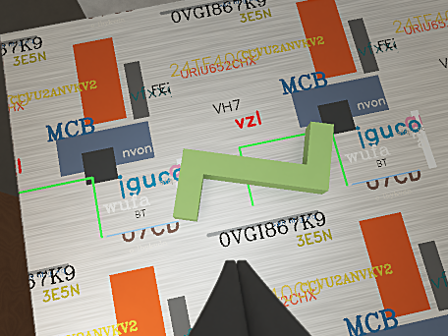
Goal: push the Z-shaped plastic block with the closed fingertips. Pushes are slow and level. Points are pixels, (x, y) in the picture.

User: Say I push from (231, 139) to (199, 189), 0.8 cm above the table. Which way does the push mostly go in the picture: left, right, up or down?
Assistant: down

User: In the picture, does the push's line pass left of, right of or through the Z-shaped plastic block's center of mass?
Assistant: Left of it

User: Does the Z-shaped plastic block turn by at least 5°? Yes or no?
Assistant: Yes
